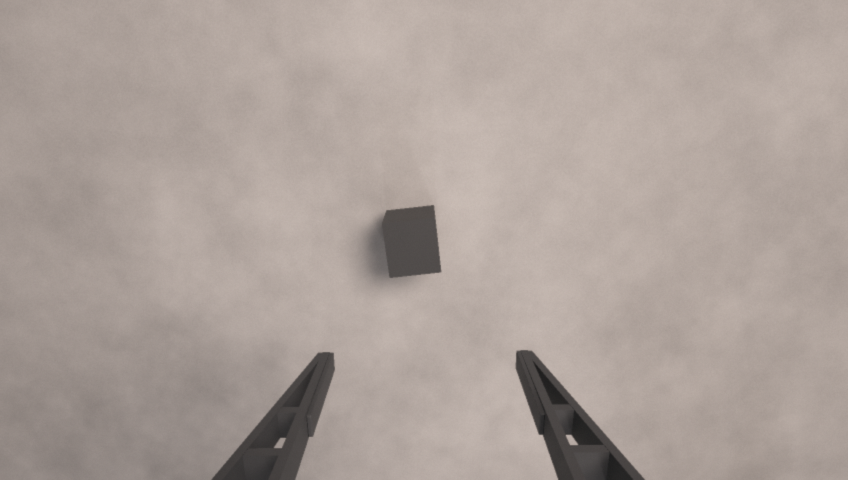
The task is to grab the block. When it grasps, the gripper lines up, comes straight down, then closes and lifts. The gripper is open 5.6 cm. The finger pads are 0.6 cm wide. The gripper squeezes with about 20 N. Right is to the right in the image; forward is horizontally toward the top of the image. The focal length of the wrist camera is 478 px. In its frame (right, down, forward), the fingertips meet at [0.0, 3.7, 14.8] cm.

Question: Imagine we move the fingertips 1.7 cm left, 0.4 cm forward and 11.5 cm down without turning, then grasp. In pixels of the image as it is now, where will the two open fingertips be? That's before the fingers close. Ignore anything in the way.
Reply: [339, 243] and [443, 242]

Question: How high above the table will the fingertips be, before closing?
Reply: 2.2 cm

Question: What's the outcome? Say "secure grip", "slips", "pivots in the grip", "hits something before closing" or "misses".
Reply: secure grip
